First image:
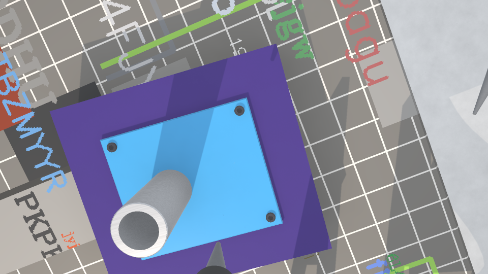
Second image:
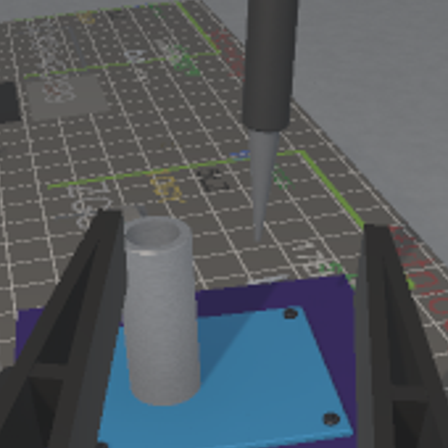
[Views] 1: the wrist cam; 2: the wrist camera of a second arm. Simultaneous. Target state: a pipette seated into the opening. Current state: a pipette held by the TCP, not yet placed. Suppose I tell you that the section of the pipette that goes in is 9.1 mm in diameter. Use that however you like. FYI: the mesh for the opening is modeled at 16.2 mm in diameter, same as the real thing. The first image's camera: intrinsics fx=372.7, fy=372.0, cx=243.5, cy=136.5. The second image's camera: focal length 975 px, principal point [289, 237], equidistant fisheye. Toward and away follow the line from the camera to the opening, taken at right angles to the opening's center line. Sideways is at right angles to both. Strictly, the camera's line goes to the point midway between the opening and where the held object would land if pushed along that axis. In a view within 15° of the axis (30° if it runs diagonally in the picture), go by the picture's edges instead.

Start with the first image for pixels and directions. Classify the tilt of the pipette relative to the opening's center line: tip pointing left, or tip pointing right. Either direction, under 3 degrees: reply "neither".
neither
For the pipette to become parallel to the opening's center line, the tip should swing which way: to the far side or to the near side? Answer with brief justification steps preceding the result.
If it were straight, the pipette would be seen about 25° from end-on
It's seen about 20° from end-on
Its tail end leans 25 - 20 = 5° to the near side, so its tip points to the far side
Final answer: near side
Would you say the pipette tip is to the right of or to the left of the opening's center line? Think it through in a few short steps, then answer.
Tip at [218, 244], opening at [138, 230]
Gap along the axis ≈ 1.4 mm
Pushed straight in, it lands at [218, 242]
Its miss has a component of 76.6 px right
Scale that way ≈ 2.54 px/mm
Offset = 76.6 / 2.54 = 30.2 mm
Final answer: right
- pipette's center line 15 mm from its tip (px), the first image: [216, 259]
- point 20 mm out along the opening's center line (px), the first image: [120, 254]
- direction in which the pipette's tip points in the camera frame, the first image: [-0.04, -0.07, 1.00]
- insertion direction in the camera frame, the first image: [0.03, -0.15, 0.99]
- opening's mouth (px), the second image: [152, 233]
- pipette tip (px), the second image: [257, 240]
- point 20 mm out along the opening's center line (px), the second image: [148, 172]
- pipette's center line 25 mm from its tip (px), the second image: [262, 158]
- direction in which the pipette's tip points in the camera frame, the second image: [-0.07, 0.90, 0.42]
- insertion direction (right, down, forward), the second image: [0.00, 0.87, 0.49]
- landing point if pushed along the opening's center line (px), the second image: [257, 244]
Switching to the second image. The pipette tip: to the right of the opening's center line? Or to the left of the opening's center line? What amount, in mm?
30.3 mm right
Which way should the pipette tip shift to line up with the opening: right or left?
left
